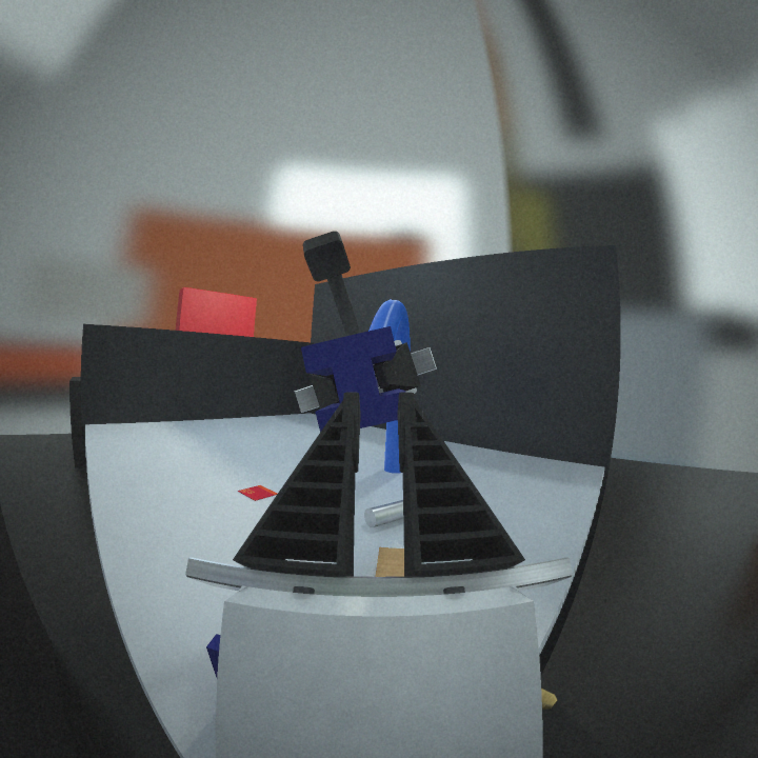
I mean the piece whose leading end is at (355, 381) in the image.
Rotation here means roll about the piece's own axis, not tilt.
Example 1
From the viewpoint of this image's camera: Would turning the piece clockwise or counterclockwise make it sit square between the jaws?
counterclockwise

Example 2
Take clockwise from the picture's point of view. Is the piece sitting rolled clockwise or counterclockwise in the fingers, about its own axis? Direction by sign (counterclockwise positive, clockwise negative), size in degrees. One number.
-5

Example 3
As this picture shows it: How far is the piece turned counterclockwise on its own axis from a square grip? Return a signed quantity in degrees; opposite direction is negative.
-5

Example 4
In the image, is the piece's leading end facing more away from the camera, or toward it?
toward

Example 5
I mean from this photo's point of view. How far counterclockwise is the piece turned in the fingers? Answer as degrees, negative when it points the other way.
-5
